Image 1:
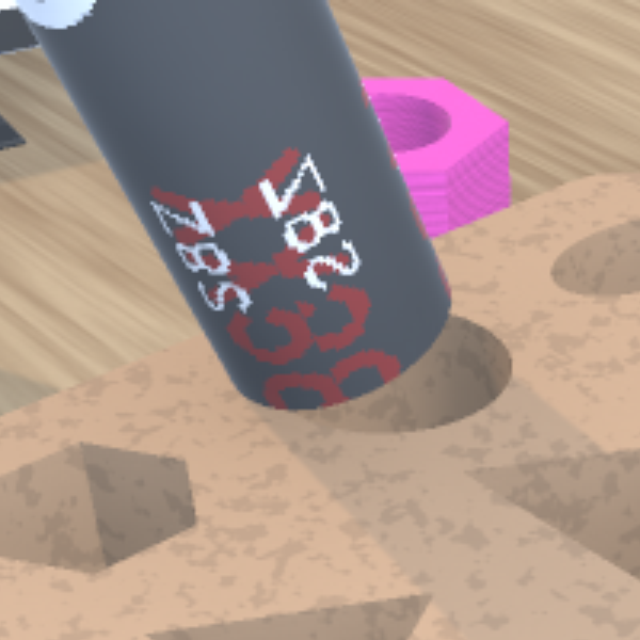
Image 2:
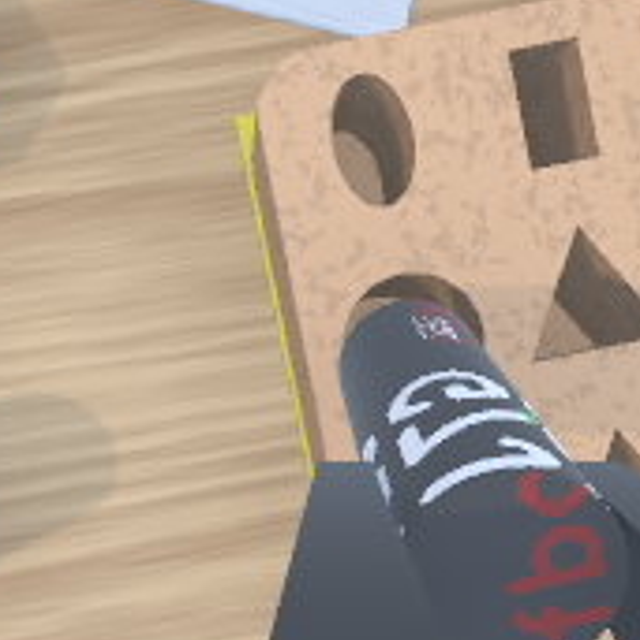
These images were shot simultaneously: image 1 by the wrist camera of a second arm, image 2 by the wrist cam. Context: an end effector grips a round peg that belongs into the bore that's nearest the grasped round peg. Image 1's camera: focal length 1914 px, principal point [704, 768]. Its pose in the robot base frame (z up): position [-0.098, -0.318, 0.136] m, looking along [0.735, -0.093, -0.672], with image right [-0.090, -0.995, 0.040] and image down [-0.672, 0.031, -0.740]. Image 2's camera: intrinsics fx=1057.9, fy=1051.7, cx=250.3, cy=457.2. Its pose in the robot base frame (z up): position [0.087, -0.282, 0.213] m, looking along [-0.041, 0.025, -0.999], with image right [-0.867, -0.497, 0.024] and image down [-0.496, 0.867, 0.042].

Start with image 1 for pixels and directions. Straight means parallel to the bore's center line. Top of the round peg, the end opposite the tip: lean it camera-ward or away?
Away
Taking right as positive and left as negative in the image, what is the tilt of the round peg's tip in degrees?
18°
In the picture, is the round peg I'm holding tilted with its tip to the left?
No
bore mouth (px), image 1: [390, 367]
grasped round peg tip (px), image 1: [338, 327]
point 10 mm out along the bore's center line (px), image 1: [382, 272]
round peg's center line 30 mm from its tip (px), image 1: [197, 43]
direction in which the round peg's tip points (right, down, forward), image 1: [0.24, 0.60, 0.77]
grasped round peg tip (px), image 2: [408, 368]
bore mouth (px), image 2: [413, 344]
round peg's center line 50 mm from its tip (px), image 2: [469, 491]
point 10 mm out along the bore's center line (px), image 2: [425, 340]
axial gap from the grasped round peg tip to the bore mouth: 4.7 mm
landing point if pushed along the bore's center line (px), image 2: [403, 369]
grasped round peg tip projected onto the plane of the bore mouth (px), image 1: [343, 371]
